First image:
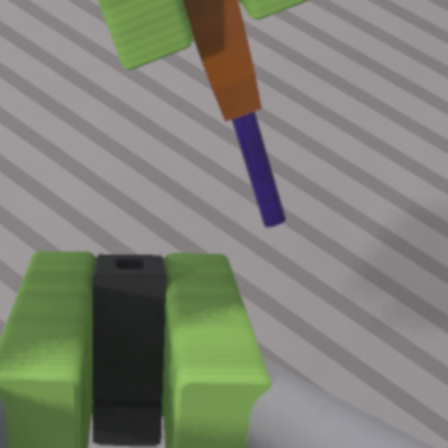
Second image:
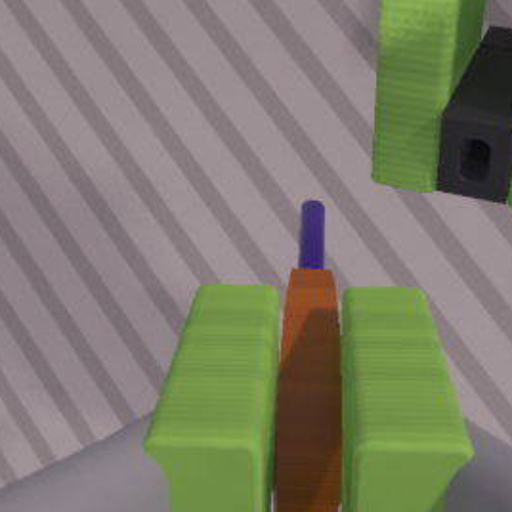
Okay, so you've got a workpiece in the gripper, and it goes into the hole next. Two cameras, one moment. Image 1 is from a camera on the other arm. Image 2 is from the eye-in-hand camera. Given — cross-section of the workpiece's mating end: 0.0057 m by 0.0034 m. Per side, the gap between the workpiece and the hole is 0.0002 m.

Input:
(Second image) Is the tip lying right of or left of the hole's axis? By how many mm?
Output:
Left, 15 mm

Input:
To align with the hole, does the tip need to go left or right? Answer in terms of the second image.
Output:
Right

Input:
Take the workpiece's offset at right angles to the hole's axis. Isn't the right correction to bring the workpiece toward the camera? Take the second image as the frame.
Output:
Yes

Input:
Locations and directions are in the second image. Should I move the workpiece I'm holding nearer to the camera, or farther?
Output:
I should move it nearer.

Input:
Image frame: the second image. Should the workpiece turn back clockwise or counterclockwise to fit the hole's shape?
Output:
counterclockwise

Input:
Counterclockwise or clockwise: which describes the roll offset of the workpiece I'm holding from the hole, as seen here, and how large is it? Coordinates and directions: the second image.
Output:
Clockwise, 5°.

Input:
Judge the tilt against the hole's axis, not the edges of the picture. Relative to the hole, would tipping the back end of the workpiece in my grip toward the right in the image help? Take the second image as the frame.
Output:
No

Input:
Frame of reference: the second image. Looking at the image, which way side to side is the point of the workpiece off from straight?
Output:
Left

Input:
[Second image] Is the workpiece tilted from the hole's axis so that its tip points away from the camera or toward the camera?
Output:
Away

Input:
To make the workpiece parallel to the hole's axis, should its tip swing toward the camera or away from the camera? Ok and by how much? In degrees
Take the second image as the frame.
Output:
Toward, 13°

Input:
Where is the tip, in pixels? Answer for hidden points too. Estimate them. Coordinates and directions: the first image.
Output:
(274, 220)

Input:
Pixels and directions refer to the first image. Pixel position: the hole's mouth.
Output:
(129, 263)

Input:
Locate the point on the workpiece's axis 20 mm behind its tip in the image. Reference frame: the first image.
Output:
(234, 87)

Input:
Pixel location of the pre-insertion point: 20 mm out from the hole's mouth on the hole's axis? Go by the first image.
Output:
(132, 109)

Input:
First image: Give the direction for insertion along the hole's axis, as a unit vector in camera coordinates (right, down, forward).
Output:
[-0.01, 0.95, 0.31]

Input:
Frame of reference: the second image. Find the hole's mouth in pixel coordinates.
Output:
(474, 161)

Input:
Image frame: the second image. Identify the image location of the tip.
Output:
(312, 216)

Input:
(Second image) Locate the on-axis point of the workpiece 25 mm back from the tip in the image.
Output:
(309, 329)

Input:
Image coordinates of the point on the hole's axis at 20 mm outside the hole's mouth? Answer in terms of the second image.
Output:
(428, 257)

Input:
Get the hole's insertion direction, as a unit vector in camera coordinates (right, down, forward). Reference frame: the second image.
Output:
[0.39, -0.71, 0.59]

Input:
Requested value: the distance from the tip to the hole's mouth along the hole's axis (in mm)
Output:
4 mm

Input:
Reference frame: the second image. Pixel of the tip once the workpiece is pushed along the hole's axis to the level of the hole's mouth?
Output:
(322, 199)

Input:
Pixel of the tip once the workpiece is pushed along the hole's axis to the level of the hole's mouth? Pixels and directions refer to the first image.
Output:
(272, 248)
